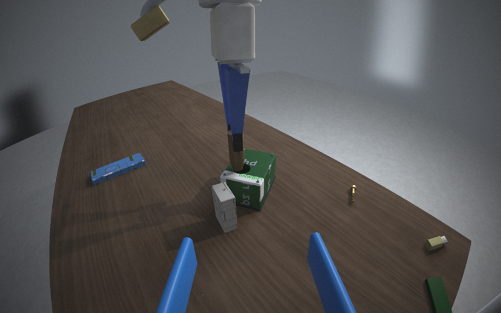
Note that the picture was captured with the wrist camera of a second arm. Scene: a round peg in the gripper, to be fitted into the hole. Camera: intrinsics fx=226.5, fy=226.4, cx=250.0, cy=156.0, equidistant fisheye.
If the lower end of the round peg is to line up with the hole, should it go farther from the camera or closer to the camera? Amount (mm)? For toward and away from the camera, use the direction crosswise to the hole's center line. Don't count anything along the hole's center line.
Unclear from this view: somewhere between 6.0 mm closer and 5.0 mm farther. A closer look or another angle would help.

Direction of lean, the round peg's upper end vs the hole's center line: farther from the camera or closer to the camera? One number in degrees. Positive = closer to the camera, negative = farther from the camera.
-4
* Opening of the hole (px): [241, 168]
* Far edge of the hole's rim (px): [241, 163]
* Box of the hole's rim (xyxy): [232, 163, 250, 173]
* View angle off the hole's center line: 55°
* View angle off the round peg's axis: 59°
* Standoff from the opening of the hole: 0.7 mm
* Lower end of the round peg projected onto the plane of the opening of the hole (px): [237, 169]
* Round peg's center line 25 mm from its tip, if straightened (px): [236, 153]
